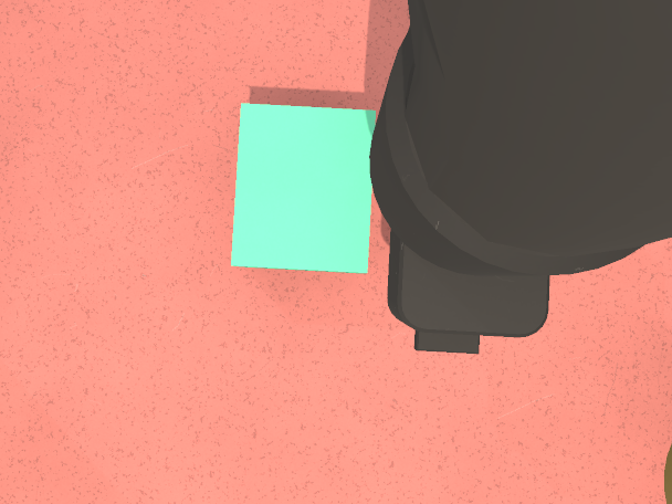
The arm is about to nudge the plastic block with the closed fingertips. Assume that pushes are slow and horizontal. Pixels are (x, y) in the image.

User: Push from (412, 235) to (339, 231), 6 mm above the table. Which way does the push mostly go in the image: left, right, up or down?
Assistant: left

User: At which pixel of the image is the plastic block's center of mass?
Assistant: (305, 193)

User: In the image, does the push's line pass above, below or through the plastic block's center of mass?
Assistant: Below it

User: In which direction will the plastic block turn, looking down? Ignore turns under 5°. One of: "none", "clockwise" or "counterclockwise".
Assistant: clockwise
